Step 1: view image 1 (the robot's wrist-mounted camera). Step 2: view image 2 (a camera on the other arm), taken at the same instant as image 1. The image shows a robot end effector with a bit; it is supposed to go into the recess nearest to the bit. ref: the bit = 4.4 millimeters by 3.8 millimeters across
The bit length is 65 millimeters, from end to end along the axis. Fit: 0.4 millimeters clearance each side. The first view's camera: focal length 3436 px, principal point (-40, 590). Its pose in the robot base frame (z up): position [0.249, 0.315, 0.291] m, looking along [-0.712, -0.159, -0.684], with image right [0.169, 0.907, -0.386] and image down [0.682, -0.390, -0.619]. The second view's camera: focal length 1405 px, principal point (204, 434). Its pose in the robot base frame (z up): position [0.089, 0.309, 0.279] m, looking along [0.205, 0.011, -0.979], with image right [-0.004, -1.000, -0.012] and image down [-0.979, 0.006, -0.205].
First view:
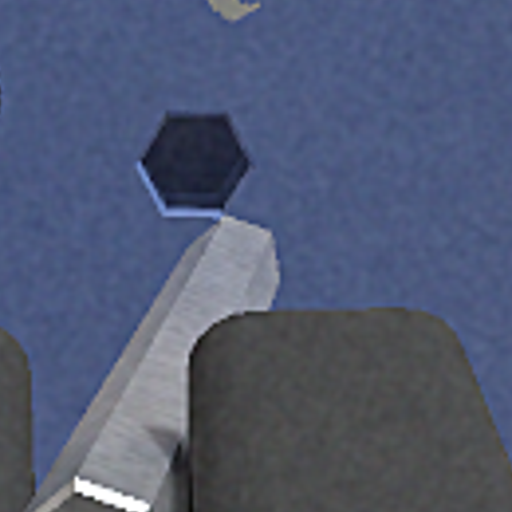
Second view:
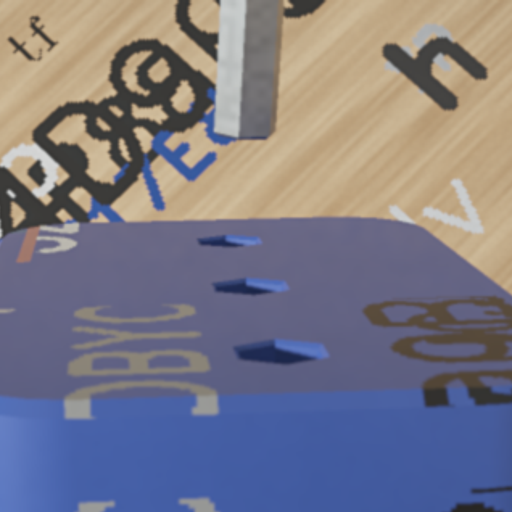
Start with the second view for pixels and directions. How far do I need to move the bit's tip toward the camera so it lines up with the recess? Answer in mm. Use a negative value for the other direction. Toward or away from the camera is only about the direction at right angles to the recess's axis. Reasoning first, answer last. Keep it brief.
Tip at (245, 135), recess at (250, 286)
Gap along the axis ≈ 9.9 mm
Pushed straight in, it lands at (246, 277)
Its miss has a component of 9.2 px away from the camera
Scale that way ≈ 2.88 px/mm
Offset = 9.2 / 2.88 = 3.2 mm
Answer: 3.2
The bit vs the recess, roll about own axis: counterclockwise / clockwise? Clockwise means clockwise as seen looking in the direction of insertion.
clockwise
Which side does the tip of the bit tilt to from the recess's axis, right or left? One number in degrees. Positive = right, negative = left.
-4
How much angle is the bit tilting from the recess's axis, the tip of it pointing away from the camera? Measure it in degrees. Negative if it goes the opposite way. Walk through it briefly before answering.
If it were straight, the bit would be seen about 84° from end-on
It's seen about 78° from end-on
Its tail end leans 84 - 78 = 6° toward the camera, so its tip points away from the camera
Answer: 6
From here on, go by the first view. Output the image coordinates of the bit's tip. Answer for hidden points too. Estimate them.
(234, 262)
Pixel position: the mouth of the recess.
(195, 164)
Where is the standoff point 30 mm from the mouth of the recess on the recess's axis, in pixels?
(216, 291)
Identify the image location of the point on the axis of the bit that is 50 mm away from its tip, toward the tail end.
(138, 457)
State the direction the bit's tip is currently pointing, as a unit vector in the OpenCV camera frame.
[0.14, -0.22, 0.97]
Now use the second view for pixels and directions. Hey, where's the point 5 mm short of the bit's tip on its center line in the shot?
(249, 60)
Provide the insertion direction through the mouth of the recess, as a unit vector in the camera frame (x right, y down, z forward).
[0.02, 0.95, 0.30]
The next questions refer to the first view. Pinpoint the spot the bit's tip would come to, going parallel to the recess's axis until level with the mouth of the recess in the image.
(226, 222)
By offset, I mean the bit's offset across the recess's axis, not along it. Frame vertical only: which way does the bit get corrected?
Toward the top
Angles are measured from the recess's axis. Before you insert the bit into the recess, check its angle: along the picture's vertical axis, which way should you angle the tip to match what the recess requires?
Up
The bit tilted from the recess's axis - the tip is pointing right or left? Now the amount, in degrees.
right, 6°
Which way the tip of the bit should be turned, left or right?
It should be turned to the left.
